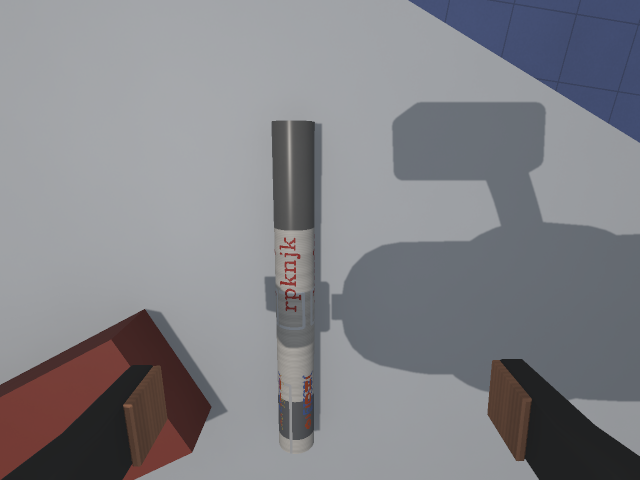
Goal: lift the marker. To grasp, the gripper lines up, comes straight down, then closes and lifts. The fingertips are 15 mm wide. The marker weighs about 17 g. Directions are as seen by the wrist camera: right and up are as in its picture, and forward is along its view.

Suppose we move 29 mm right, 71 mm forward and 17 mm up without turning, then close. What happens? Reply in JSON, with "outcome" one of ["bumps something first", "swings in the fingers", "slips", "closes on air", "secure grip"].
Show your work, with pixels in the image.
Open fingertips: (300, 288) and (486, 284)
Their height above the table: 4 mm
Way in: a finger hits the marker at (293, 282).
Answer: {"outcome": "bumps something first"}
